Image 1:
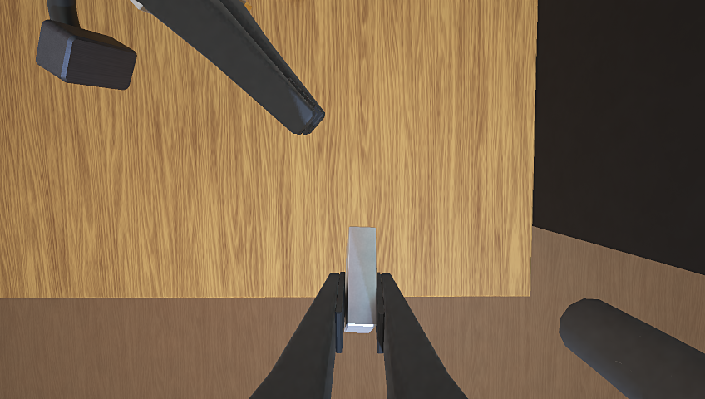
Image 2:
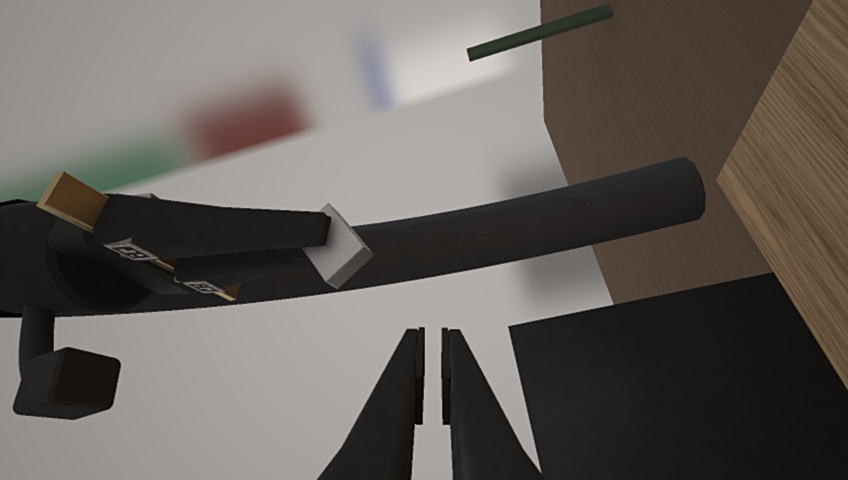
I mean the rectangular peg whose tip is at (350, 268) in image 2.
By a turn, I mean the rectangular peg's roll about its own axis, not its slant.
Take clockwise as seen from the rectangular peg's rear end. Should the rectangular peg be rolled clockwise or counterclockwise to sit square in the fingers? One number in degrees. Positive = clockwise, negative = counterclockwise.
-4
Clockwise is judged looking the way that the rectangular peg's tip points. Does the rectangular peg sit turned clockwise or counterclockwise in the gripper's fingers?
clockwise
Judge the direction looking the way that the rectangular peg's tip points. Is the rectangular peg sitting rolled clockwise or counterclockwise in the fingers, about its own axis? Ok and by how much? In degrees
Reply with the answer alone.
clockwise, 4 deg
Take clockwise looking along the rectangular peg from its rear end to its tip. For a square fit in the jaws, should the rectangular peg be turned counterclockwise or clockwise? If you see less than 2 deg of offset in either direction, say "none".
counterclockwise
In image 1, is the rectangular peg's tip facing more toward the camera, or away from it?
away
